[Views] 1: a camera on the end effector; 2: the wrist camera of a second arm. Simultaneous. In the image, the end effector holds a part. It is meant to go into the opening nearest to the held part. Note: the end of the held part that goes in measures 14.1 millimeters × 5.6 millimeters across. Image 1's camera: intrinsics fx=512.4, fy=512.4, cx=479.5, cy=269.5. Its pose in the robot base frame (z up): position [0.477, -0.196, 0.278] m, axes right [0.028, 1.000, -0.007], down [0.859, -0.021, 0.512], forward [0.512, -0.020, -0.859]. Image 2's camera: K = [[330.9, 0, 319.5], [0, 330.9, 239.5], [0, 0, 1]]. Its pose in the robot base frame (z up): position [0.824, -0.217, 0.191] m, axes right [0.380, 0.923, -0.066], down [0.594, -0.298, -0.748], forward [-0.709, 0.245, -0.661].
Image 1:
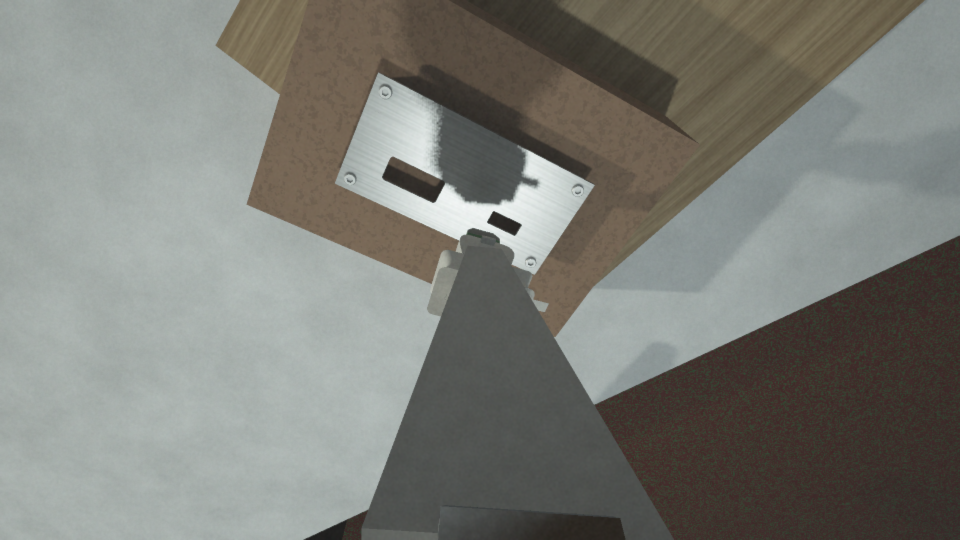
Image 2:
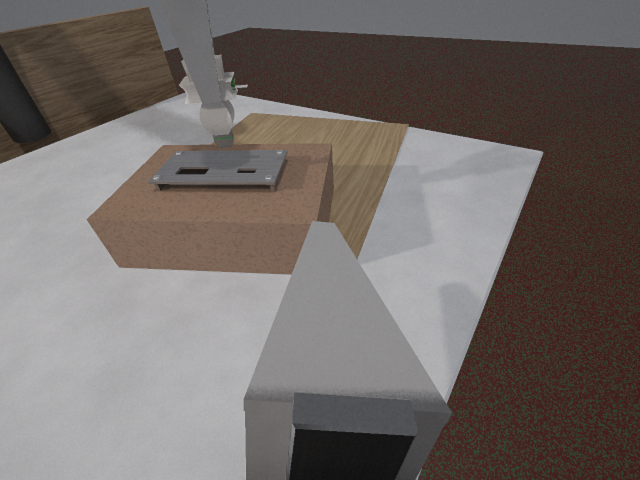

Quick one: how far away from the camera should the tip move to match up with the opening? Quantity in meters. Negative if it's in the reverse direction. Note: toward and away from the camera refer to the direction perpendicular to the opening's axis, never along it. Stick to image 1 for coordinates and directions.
0.006
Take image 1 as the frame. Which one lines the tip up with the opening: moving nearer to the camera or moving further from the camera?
further
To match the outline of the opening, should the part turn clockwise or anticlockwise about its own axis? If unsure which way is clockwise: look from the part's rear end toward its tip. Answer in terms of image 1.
clockwise
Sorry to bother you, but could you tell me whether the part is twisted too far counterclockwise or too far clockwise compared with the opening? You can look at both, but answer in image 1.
Counterclockwise
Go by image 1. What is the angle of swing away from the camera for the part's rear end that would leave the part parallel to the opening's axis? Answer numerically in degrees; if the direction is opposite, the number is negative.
-2
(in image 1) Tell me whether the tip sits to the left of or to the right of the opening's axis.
left
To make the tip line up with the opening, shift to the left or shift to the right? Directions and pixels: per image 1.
right
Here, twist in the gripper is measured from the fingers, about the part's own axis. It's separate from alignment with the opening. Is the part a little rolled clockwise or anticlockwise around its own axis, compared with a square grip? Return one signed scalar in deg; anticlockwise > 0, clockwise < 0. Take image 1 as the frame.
-11
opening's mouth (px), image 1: [504, 223]
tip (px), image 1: [482, 234]
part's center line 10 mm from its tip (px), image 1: [481, 245]
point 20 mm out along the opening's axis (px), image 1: [506, 243]
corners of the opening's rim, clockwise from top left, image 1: [493, 210], [522, 224], [515, 236], [486, 222]
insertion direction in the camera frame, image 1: [0.01, -0.51, 0.86]
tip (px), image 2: [226, 146]
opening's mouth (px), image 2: [246, 170]
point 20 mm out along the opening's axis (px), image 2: [241, 147]
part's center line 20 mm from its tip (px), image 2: [219, 120]
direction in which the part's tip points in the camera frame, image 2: [0.06, 0.73, 0.69]
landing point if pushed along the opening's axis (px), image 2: [232, 170]
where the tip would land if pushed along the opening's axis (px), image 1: [482, 213]
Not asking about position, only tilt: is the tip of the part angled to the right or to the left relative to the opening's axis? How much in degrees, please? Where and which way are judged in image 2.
0 degrees
